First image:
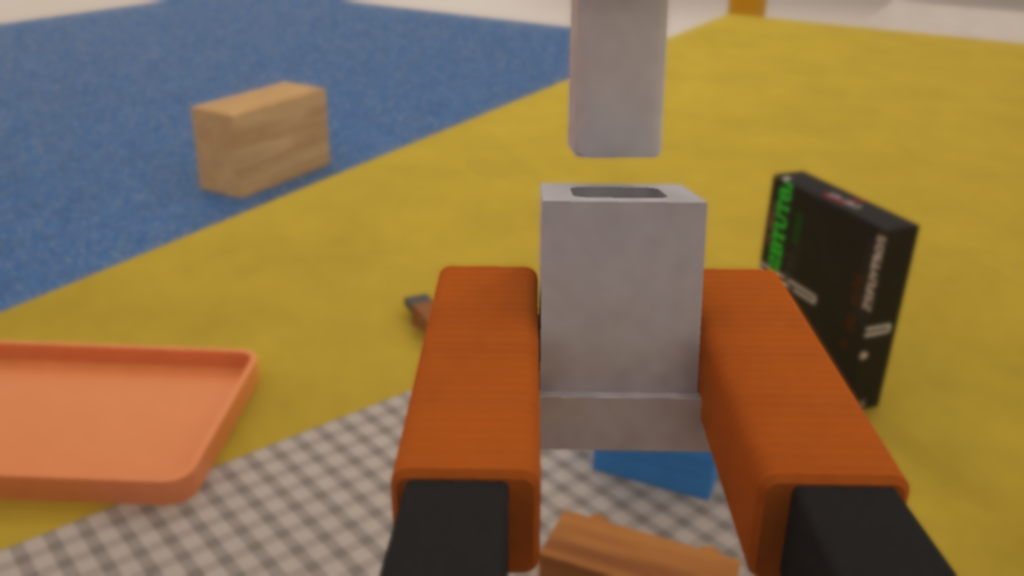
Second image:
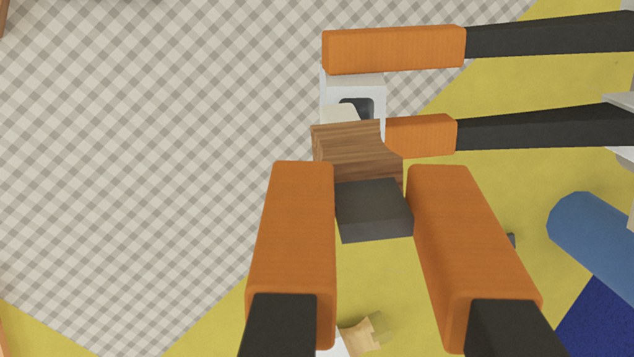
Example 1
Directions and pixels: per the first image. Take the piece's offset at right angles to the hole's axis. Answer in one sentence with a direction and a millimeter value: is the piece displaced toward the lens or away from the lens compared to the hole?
It is displaced 5.0 mm away from the lens.
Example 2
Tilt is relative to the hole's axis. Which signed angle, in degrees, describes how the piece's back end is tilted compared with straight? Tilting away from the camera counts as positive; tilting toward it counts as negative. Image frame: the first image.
-4.2°
